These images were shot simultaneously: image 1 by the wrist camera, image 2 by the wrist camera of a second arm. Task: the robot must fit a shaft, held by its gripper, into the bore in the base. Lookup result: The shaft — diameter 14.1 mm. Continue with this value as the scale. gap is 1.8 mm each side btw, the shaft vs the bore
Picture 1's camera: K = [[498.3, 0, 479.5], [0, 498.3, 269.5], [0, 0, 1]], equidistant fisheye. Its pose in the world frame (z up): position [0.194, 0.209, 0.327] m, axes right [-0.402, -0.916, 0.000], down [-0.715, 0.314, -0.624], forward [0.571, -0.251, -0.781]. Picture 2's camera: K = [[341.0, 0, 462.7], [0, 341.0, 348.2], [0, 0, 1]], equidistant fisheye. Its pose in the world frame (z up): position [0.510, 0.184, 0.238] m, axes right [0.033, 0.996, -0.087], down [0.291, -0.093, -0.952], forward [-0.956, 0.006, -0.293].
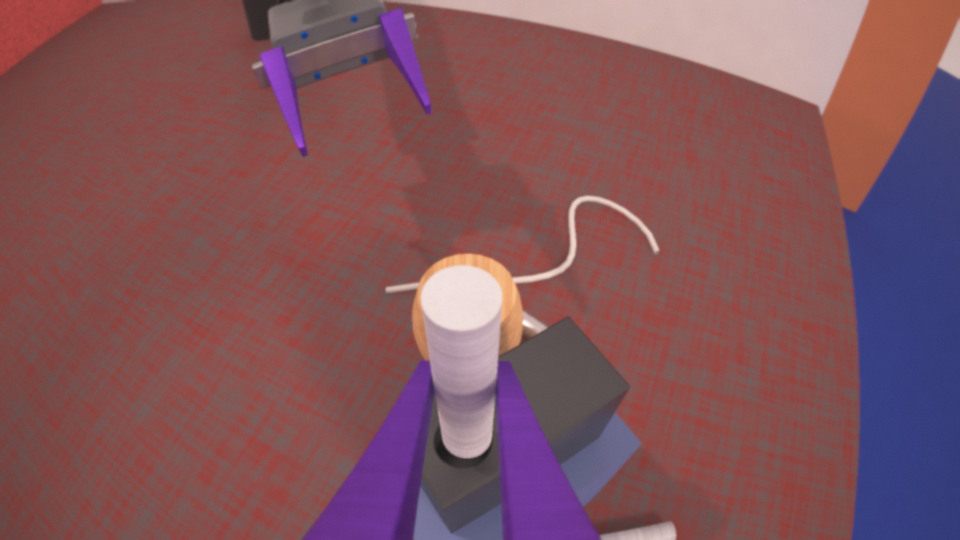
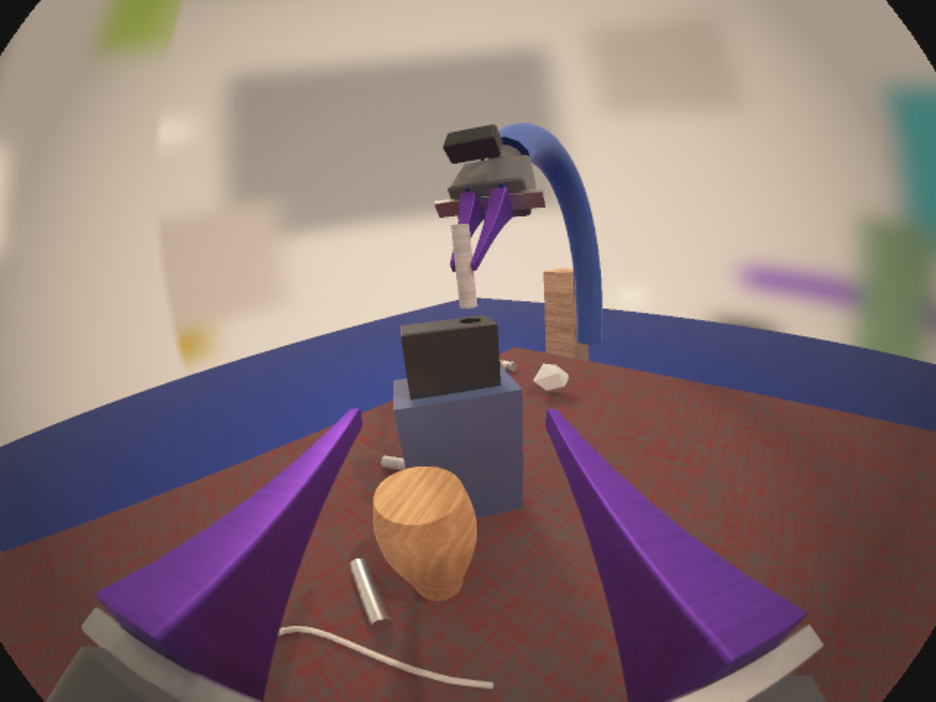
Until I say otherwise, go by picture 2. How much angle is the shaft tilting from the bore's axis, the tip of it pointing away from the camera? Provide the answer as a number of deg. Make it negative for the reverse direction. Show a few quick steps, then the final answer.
If it were straight, the shaft would be seen about 80° from end-on
It's seen about 79° from end-on
Its tail end leans 80 - 79 = 1° toward the camera, so its tip points away from the camera
Answer: 1

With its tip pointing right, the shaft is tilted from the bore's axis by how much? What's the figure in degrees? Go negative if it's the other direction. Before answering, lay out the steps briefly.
Tip at (468, 306)
50 mm back along its center line: (461, 244)
If it were straight, that would be at (463, 244)
The difference has a component of 1.1 px left
At about 1.28 px/mm, that's 1.1 / 1.28 = 0.9 mm
Its tail end leans asin(0.9 / 50) = 1° that way, so its tip points right
Answer: 1

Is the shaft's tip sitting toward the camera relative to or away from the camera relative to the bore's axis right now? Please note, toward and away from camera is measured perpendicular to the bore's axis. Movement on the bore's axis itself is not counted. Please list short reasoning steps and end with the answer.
Picture 2: tip at (468, 306), bore at (470, 320)
Picture 1: tip at (467, 435), bore at (462, 439)
Let g be the gap along the axis, d the offset away from picture 2's camera, and s the offset to the right in picture 2
s ≈ -0.7 mm
In picture 2 it looks 11.2 mm out along the axis: 0.98 g + 0.22 d = 11.2
In picture 1 it looks 1.3 mm out along the axis: 0.33 g - 0.91 d - 0.26 s = 1.3
Solving: g = 10.8 mm, d = 2.7 mm
Answer: Away
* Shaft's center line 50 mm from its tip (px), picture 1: (463, 344)
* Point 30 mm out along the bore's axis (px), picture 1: (458, 401)
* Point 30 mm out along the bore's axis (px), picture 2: (467, 283)
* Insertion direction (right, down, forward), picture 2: [0.09, 0.95, 0.29]
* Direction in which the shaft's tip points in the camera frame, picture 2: [0.10, 0.94, 0.31]
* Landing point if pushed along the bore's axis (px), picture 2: (469, 319)
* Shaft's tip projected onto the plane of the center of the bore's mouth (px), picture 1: (467, 446)

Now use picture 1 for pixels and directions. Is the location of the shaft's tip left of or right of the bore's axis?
Right

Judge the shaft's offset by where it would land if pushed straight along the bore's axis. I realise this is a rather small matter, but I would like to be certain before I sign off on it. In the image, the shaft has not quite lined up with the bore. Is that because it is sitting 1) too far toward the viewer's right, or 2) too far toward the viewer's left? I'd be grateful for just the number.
1
